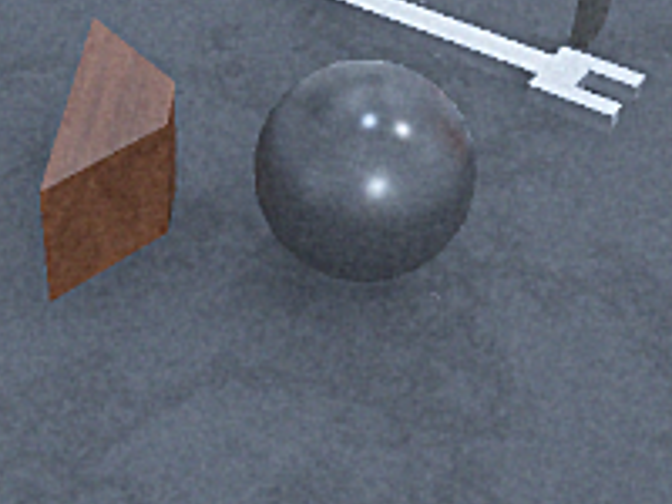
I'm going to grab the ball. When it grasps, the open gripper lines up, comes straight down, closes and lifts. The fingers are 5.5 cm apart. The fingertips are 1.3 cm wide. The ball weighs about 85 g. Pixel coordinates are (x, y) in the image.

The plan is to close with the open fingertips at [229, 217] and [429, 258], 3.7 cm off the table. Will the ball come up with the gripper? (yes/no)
no
